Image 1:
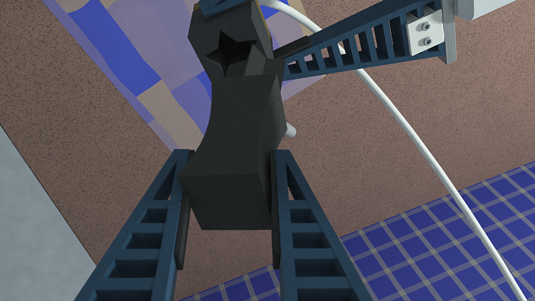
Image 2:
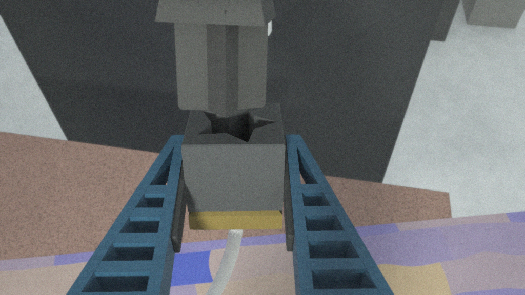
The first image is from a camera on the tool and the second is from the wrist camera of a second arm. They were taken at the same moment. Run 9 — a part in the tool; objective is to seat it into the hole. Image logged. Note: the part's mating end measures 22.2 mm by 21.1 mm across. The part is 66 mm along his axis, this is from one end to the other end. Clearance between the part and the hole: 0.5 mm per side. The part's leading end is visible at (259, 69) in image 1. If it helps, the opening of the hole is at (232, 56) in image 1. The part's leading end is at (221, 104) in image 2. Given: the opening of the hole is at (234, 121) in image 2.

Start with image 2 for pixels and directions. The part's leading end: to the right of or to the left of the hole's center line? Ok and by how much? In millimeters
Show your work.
Tip at (221, 104), hole at (234, 121)
Gap along the axis ≈ 10.5 mm
Pushed straight in, it lands at (222, 139)
Its miss has a component of 12.5 px to the left
Scale that way ≈ 3.52 px/mm
Offset = 12.5 / 3.52 = 3.6 mm
So: 3.6 mm left
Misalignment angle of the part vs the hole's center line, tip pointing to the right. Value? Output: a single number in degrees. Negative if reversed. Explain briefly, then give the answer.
Tip at (221, 104)
20 mm back along its center line: (220, 25)
If it were straight, that would be at (217, 28)
The difference has a component of 2.7 px to the right
At about 4.15 px/mm, that's 2.7 / 4.15 = 0.7 mm
Its tail end leans asin(0.7 / 20) = 2° that way, so its tip points to the left
So: -2
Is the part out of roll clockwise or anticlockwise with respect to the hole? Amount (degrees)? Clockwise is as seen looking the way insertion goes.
9 degrees clockwise
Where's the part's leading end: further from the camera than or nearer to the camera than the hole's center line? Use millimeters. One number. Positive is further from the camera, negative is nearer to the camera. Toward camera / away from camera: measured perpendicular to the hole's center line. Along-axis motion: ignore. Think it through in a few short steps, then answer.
Image 2: tip at (221, 104), hole at (234, 121)
Image 1: tip at (259, 69), hole at (232, 56)
Let g be the gap along the axis, d the offset away from image 2's camera, and s the offset to the right in image 2
s ≈ -3.6 mm
In image 2 it looks 4.7 mm out along the axis: 0.89 g + 0.46 d + 0.01 s = 4.7
In image 1 it looks 10.4 mm across the axis (right is positive): -0.88 d - 0.47 s = 10.4
Solving: g = 10.4 mm, d = -9.9 mm
So: -9.9
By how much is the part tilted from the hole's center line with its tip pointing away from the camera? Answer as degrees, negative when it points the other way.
-9
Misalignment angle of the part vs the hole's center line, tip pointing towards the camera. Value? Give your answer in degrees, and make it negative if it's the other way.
9
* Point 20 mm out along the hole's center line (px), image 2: (233, 56)
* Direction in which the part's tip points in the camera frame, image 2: [-0.03, 0.92, 0.38]
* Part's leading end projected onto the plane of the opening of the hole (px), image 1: (258, 55)
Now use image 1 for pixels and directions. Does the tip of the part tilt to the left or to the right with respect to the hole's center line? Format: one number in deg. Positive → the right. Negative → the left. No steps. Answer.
9
